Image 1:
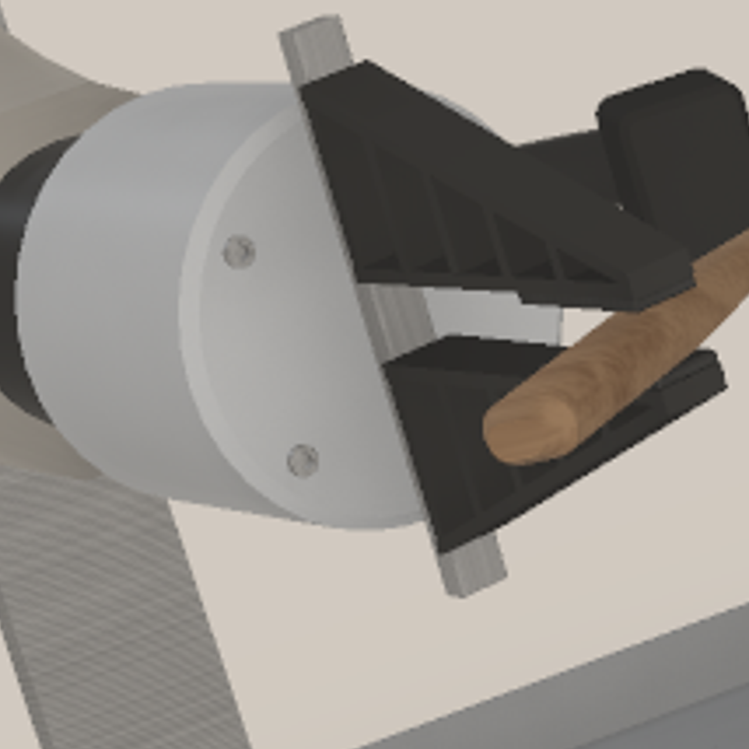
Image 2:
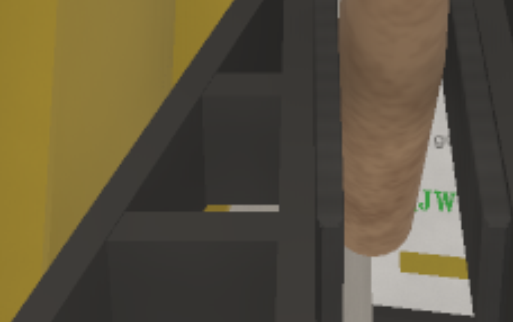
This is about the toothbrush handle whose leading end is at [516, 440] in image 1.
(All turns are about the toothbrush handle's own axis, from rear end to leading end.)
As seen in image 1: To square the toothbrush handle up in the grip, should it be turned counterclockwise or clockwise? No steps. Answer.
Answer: clockwise

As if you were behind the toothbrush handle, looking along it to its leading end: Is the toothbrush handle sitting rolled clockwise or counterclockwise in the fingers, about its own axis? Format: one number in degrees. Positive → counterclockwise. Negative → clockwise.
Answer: -5

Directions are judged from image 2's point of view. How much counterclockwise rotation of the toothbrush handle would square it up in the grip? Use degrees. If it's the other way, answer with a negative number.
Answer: 5

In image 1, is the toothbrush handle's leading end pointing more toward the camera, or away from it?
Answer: toward
